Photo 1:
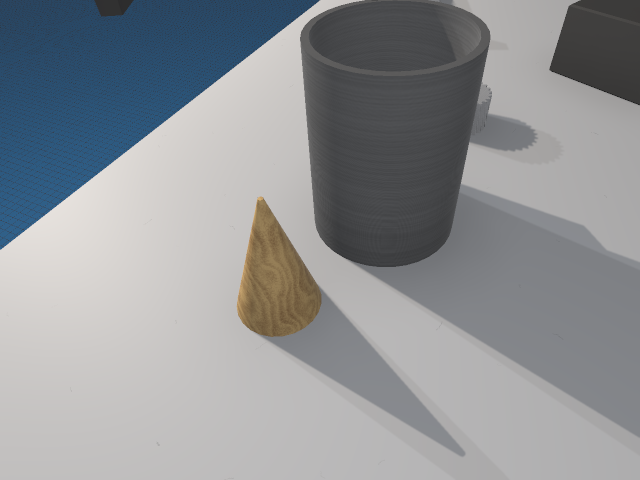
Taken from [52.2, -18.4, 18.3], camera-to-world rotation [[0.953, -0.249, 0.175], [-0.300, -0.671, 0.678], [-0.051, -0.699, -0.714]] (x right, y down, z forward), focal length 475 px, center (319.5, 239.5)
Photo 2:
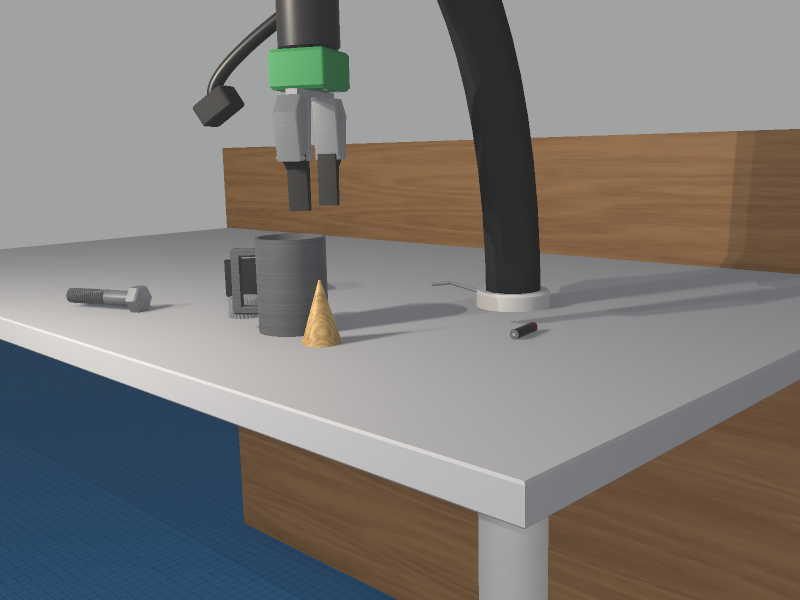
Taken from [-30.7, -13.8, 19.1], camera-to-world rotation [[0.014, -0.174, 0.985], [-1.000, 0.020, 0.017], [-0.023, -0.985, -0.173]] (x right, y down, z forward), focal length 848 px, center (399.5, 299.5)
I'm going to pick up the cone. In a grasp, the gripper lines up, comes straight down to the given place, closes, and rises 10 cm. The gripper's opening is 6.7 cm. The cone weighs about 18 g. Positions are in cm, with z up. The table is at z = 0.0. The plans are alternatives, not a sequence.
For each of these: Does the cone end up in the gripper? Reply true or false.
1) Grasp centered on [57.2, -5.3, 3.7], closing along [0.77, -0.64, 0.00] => false
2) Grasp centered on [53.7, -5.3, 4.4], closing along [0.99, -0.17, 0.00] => true
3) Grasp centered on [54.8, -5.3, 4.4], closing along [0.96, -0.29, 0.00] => true
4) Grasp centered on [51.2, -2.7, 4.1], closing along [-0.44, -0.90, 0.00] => false
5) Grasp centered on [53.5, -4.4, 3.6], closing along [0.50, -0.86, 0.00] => true
